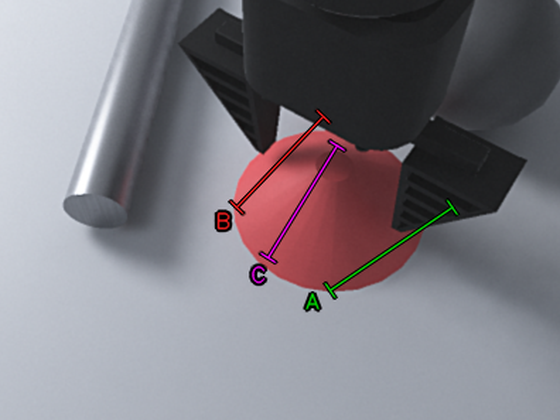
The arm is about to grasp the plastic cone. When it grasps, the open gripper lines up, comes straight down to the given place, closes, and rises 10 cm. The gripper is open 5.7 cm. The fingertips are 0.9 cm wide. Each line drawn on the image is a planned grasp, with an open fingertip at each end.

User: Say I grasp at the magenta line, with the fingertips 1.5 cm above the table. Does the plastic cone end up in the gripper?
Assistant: No.
